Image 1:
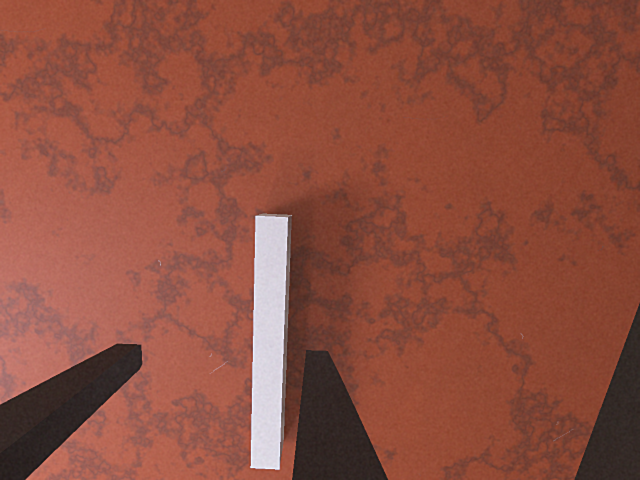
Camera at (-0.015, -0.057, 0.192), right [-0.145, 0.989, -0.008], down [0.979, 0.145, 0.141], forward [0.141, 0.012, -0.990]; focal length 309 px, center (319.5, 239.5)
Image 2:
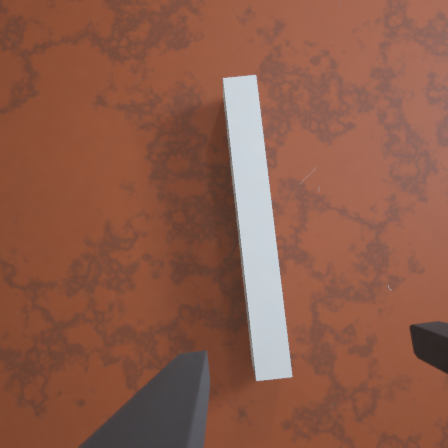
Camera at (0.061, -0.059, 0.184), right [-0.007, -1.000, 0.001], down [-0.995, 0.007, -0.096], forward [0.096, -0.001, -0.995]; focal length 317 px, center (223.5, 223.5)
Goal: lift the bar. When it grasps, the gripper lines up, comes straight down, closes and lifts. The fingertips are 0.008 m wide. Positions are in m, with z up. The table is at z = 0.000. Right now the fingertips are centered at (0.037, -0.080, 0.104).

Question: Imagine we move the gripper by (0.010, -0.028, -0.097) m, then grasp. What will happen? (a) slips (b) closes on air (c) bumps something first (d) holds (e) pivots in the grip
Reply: c

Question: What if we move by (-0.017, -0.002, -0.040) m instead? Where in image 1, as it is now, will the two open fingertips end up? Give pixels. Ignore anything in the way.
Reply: (195, 268) and (312, 272)

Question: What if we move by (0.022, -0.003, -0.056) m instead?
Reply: (199, 336) and (300, 340)

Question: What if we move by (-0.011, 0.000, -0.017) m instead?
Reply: (172, 301) and (312, 306)

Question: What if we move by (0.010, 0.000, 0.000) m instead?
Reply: (139, 383) and (301, 389)
